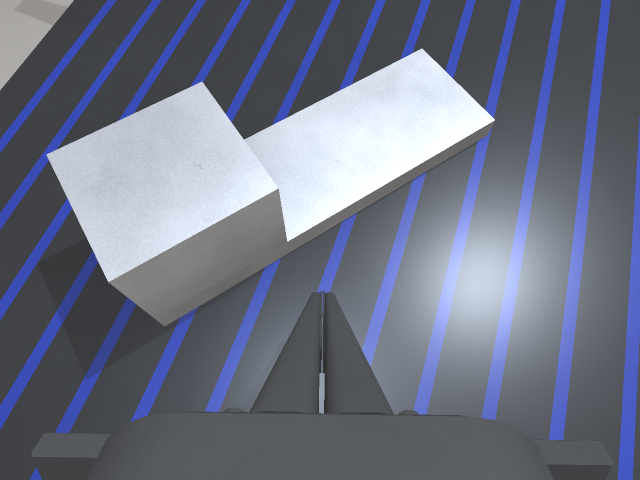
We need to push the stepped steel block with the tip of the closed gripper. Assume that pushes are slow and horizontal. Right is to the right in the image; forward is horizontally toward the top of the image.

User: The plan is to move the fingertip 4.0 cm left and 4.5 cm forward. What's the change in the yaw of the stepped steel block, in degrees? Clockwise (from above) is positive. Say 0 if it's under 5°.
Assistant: 16
